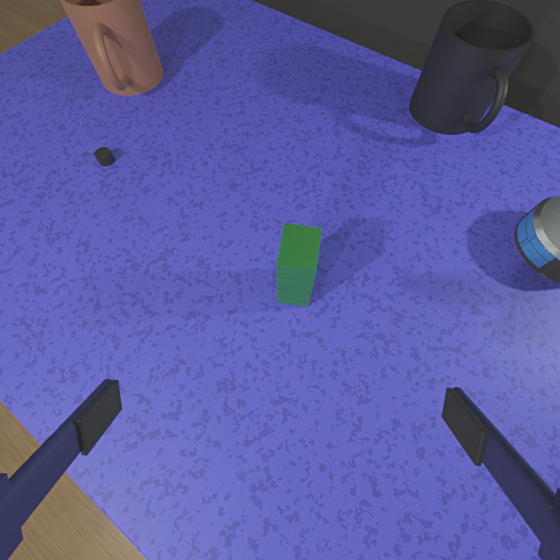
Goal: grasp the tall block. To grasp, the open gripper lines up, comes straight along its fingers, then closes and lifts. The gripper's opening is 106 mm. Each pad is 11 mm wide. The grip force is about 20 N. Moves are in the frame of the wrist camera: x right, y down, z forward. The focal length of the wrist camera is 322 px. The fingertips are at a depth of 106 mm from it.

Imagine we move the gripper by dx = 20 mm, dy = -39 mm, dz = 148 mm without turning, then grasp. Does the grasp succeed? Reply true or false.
true
